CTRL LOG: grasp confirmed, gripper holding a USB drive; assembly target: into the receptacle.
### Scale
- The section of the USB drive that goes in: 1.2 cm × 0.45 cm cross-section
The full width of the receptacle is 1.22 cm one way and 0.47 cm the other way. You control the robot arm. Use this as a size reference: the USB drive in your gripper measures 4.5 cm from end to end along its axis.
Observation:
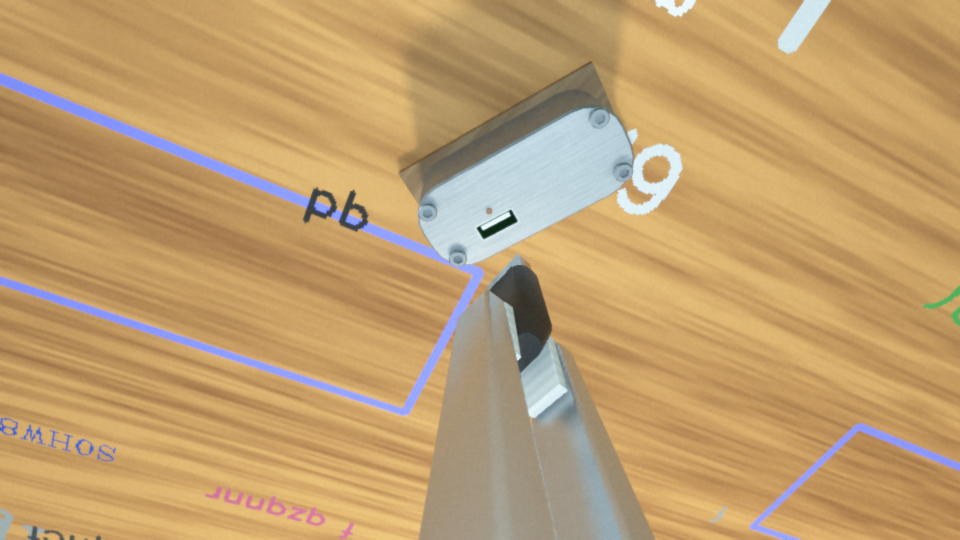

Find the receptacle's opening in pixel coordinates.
(497, 224)
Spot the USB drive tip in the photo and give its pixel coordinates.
(508, 276)
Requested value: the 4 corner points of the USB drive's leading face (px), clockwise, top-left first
(517, 253), (530, 264), (498, 298), (485, 287)
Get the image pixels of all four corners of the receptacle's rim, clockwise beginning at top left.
(476, 227), (511, 209), (518, 221), (483, 239)
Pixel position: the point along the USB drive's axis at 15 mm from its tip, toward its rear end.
(510, 296)
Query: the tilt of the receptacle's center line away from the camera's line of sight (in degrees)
23
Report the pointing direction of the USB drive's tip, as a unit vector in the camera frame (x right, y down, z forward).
[0.01, -0.29, 0.96]
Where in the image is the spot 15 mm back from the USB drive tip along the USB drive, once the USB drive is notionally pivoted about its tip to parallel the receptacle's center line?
(513, 307)
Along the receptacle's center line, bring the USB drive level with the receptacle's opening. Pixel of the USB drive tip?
(499, 225)
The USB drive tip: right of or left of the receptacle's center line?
Right
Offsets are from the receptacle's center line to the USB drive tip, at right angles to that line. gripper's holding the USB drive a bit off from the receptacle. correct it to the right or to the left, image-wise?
to the left
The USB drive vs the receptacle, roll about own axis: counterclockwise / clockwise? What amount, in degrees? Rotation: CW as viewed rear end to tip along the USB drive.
19° counterclockwise
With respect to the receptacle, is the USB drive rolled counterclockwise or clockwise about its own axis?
Counterclockwise
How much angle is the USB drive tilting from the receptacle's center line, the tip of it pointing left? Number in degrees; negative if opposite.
-1
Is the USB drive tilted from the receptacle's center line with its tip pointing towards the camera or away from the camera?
Away
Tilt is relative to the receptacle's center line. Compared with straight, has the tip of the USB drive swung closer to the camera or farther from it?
farther
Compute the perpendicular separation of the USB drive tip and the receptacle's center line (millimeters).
1
